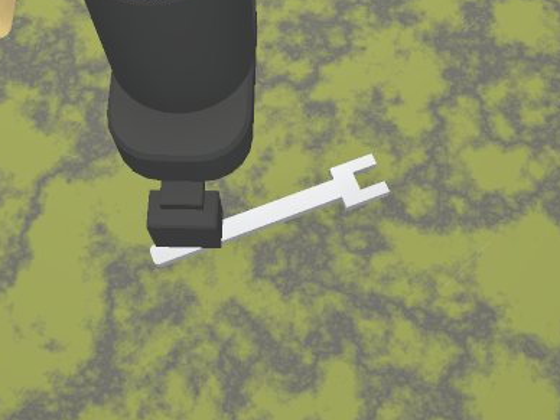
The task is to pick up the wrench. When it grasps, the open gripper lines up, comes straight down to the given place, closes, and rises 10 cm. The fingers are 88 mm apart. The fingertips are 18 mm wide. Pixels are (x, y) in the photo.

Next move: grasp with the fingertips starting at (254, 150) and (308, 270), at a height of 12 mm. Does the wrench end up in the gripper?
No
